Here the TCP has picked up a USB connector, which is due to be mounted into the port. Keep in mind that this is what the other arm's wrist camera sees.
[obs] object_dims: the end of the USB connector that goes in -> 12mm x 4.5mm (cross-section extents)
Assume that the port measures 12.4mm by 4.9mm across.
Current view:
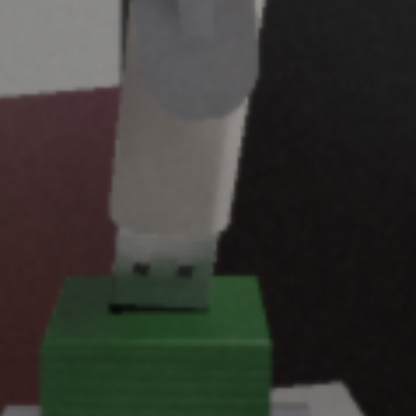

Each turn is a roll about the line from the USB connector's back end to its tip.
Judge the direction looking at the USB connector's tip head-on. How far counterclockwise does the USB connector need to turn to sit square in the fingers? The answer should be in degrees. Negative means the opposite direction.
1
